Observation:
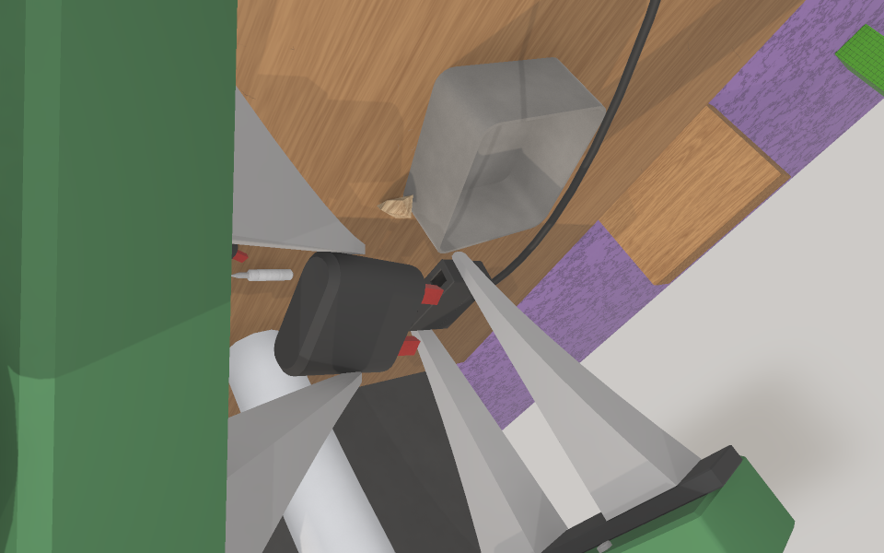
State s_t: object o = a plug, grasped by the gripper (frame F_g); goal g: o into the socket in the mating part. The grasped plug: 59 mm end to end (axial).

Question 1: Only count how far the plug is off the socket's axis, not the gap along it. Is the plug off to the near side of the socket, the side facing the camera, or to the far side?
near

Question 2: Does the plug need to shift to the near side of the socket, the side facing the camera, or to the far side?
far

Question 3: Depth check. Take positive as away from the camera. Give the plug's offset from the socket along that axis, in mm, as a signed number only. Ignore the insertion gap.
-17

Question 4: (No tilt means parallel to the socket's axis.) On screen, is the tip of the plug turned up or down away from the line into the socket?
down

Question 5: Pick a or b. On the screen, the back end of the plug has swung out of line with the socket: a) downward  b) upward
b

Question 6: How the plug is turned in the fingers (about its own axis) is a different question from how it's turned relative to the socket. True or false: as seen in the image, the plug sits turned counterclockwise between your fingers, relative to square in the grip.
False

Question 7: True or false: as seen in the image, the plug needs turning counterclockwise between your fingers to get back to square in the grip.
True

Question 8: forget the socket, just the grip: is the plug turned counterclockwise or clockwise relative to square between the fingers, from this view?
clockwise

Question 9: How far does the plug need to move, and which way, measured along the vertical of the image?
10 mm toward the top

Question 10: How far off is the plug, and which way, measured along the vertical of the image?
10 mm toward the bottom

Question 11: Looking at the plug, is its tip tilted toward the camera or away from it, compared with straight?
away

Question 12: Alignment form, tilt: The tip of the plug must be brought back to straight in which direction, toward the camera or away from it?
The tip must be brought back 9° toward the camera.

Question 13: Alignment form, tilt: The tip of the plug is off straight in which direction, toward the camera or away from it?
The tip is off straight by 9° away from the camera.

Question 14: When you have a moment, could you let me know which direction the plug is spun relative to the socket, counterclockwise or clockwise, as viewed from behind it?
Counterclockwise
